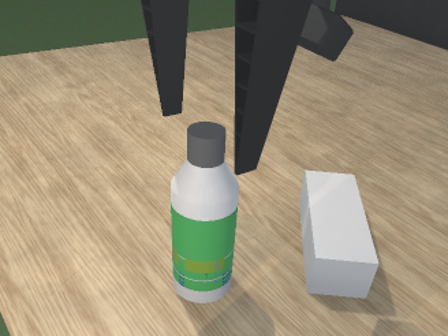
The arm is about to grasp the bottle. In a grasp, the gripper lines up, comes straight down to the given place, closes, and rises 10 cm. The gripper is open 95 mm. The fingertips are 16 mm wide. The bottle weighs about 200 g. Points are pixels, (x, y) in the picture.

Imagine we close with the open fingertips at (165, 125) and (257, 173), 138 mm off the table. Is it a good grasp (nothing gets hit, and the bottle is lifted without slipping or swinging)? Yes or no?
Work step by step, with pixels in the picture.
Way in: clear.
The fingers overlap it by 16 mm from their tips.
Width at the pads: 27 mm
Once gripped, the pads press on it head-on.
Weight: about 200 g
Center of mass: (203, 227), 4 mm horizontally from the middle of where it's gripped
The pads can hold that.
Answer: Yes
